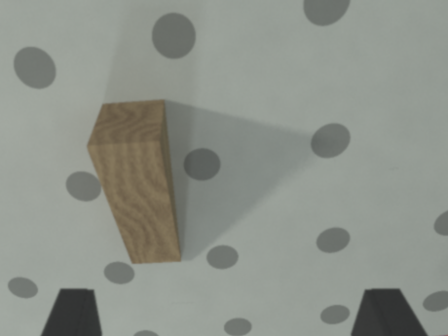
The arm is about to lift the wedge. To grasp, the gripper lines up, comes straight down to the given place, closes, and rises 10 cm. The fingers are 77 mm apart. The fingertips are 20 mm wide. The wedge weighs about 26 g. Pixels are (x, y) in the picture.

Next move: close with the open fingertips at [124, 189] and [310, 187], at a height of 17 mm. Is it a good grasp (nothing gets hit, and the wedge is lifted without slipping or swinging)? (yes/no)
no
